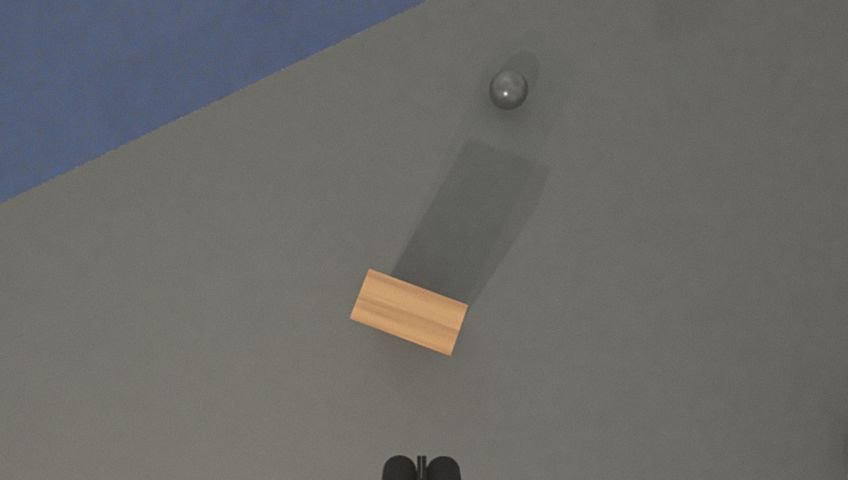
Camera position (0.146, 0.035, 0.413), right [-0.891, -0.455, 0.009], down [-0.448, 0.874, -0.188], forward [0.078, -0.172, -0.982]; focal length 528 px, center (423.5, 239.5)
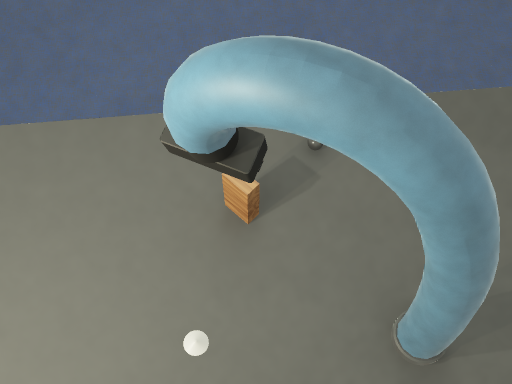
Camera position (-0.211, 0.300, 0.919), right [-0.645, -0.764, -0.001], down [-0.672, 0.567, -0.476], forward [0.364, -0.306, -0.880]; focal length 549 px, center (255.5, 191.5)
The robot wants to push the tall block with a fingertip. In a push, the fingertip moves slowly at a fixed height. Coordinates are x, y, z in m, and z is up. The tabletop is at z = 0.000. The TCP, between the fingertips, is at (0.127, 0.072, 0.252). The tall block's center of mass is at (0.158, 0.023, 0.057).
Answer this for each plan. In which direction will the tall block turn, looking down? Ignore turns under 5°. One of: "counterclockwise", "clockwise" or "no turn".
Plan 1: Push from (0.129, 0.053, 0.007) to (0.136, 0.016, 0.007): counterclockwise
